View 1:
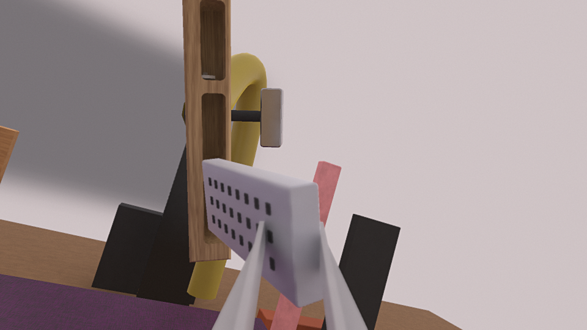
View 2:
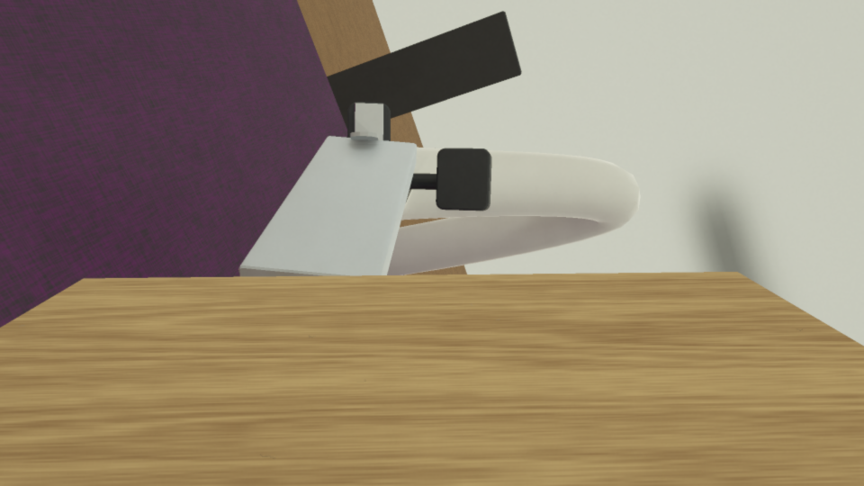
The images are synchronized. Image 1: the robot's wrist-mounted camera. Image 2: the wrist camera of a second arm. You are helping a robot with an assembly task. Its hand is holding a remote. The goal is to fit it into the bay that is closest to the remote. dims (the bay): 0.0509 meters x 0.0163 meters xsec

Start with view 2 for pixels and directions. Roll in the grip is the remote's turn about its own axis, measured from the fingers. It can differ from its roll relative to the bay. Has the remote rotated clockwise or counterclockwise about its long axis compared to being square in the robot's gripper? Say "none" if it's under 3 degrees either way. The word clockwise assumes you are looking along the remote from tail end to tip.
counterclockwise
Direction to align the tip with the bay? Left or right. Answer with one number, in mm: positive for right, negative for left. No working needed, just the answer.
-19.2
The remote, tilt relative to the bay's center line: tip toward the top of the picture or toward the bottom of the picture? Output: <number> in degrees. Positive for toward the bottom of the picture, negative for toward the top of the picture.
+15
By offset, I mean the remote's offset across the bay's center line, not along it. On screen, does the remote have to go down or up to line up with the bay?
Up
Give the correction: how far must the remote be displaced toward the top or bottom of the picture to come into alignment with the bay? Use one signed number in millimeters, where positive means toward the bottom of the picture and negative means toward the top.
-0.6 mm
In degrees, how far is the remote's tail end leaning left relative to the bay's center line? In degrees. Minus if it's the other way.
-6
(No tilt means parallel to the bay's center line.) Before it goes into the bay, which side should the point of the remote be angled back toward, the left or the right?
It should be angled back toward the right.
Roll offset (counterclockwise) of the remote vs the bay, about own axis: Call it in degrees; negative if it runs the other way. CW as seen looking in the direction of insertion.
+4
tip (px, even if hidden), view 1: x=214, y=194
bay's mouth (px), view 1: x=214, y=211
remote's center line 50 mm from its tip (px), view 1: x=241, y=209
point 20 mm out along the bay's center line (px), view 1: x=215, y=221
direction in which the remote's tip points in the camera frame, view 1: [-0.48, -0.09, 0.87]
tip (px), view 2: x=309, y=288
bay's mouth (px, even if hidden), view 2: x=231, y=312
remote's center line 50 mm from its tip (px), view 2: x=342, y=215
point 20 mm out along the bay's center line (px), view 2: x=250, y=287
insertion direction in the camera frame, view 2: [0.03, 0.29, -0.96]
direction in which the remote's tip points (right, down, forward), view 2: [-0.08, 0.53, -0.84]
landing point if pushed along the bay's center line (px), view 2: x=296, y=313
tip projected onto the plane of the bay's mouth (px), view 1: x=213, y=186
